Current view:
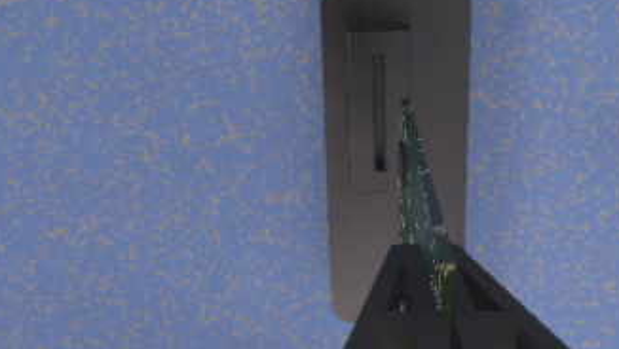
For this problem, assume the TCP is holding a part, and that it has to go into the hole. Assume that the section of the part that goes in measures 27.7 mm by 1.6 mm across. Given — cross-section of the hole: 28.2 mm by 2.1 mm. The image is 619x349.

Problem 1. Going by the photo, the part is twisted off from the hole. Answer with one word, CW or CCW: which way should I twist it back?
CCW
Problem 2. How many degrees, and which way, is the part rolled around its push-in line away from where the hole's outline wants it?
2° clockwise.
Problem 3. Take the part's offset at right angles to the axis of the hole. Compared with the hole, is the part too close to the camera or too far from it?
Too far
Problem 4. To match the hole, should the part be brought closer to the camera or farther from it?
Closer
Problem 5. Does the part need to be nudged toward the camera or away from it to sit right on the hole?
Toward it
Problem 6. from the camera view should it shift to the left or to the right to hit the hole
to the left
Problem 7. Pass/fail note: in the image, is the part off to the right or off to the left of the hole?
Off to the right
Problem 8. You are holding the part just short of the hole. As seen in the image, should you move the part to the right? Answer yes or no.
No
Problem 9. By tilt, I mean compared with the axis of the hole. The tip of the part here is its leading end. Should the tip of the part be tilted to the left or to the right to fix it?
The tip should be tilted to the left.
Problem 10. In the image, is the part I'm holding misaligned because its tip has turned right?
Yes
